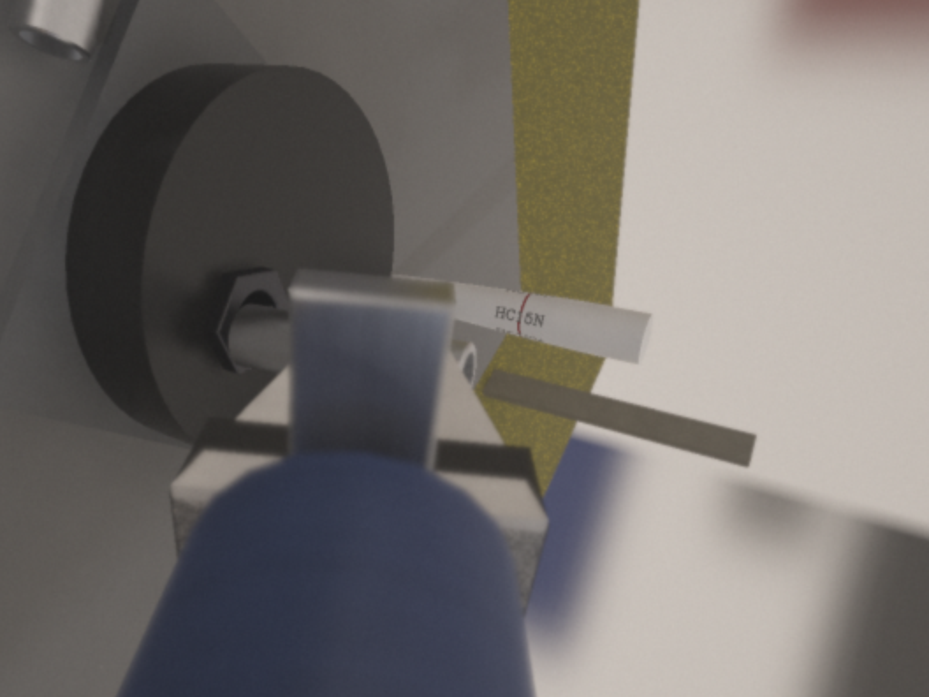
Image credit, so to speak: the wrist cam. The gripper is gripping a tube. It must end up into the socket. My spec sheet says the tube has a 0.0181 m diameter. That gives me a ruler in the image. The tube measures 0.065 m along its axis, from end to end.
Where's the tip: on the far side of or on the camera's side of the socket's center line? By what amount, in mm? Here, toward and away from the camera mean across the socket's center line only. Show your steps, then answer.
Tip at (247, 335), socket at (258, 321)
Gap along the axis ≈ 3.3 mm
Pushed straight in, it lands at (238, 333)
Its miss has a component of 16.2 px towards the camera
Scale that way ≈ 2.26 px/mm
Offset = 16.2 / 2.26 = 7.2 mm
Answer: 7.2 mm to the camera's side
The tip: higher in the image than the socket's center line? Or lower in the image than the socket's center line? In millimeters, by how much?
4.7 mm lower
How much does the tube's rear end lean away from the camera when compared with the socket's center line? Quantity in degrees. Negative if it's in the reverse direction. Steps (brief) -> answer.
If it were straight, the tube would be seen about 50° from end-on
It's seen about 58° from end-on
Its rear end leans 58 - 50 = 8° away from the camera, so its tip points towards the camera
Answer: 8
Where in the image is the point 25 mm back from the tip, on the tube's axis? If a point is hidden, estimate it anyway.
(326, 350)
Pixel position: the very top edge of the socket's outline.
(266, 291)
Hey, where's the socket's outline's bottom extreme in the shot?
(250, 351)
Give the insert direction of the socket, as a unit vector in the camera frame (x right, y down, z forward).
[-0.86, -0.25, 0.45]
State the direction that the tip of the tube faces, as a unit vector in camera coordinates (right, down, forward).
[-0.92, -0.19, 0.33]
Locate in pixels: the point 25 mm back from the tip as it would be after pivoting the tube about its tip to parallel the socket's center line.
(318, 355)
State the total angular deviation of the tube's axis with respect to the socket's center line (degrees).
9
